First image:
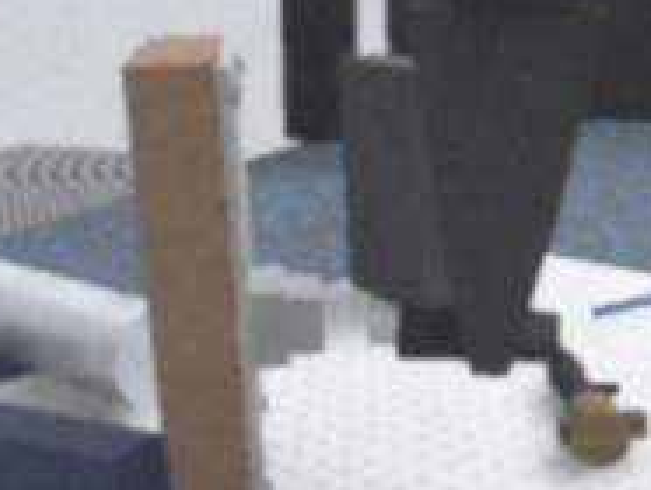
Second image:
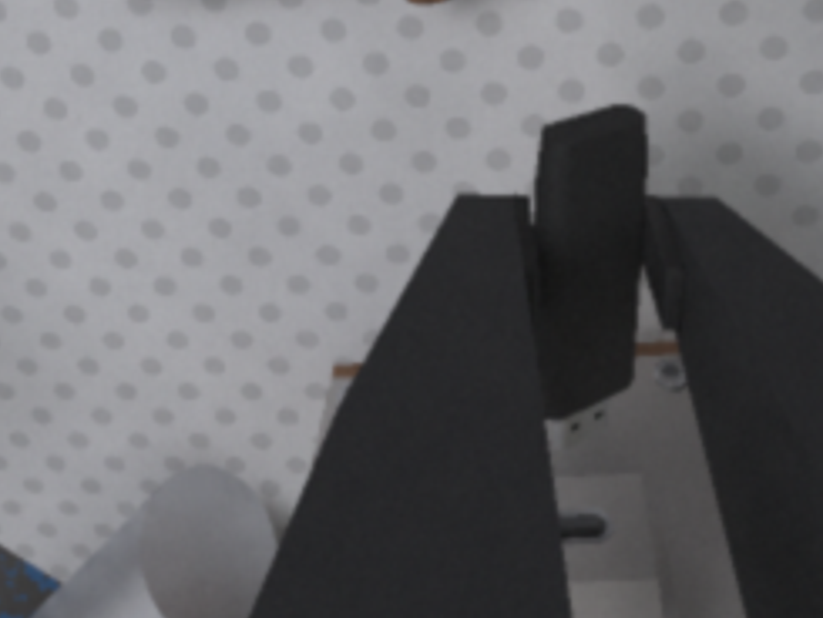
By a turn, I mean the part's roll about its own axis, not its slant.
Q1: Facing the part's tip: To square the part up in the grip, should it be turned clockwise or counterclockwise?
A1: Counterclockwise

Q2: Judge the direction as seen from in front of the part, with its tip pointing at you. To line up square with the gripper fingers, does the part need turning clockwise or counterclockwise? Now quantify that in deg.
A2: Counterclockwise, 29.2°
